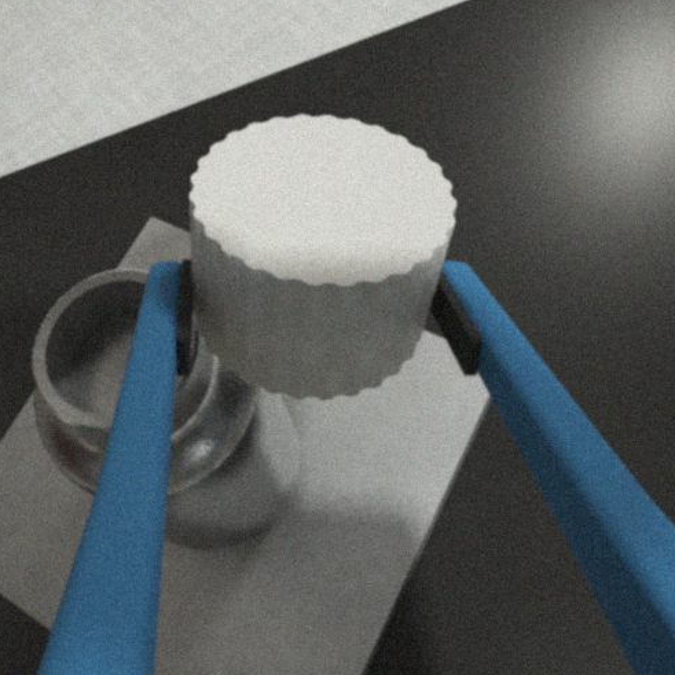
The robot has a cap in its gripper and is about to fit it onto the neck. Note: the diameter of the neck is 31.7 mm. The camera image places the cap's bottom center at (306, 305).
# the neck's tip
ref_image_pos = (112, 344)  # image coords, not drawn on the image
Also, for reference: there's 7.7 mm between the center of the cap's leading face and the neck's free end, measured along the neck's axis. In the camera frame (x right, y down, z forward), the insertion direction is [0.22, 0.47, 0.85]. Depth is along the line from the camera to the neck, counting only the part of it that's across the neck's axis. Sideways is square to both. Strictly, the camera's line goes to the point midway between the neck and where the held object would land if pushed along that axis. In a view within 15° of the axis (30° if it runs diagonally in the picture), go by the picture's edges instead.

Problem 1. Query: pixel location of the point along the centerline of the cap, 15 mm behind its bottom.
(315, 238)

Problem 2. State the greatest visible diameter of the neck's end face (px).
171 px

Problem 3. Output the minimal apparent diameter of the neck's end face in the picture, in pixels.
145 px

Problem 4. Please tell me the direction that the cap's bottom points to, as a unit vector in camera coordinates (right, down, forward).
[0.00, 0.70, 0.71]

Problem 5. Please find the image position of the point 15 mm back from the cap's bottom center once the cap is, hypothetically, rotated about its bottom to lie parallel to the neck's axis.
(294, 262)

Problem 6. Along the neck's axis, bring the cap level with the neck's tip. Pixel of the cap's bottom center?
(312, 325)

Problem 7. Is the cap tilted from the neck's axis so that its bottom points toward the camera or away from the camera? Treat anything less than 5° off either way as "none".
toward

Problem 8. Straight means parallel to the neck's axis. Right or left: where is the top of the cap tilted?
right

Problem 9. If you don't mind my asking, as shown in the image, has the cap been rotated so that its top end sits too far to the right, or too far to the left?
Its top end sits 19° too far to the right.

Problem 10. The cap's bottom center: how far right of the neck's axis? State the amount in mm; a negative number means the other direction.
32

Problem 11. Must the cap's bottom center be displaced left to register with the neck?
yes

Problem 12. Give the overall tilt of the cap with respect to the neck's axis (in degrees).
21°

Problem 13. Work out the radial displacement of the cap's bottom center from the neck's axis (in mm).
36 mm
